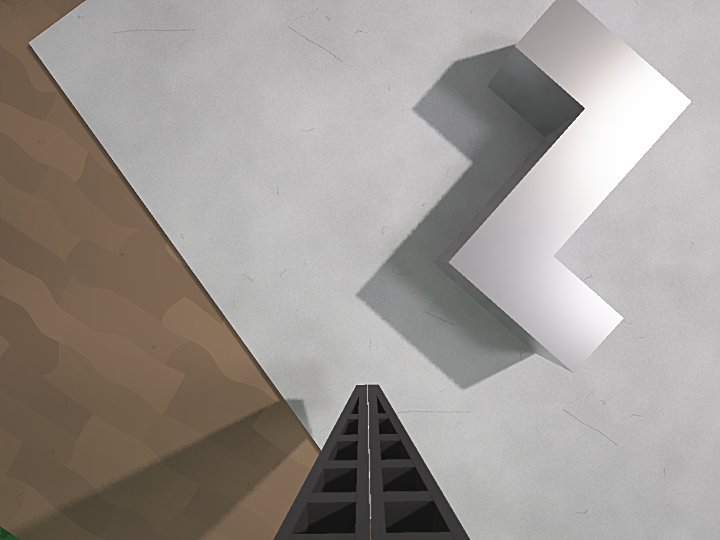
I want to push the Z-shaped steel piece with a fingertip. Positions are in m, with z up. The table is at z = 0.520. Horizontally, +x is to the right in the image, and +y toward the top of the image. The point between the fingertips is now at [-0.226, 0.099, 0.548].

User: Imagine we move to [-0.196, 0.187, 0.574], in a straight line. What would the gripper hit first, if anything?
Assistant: Nothing

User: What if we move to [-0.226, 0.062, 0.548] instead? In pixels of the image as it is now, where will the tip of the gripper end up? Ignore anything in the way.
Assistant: [368, 511]
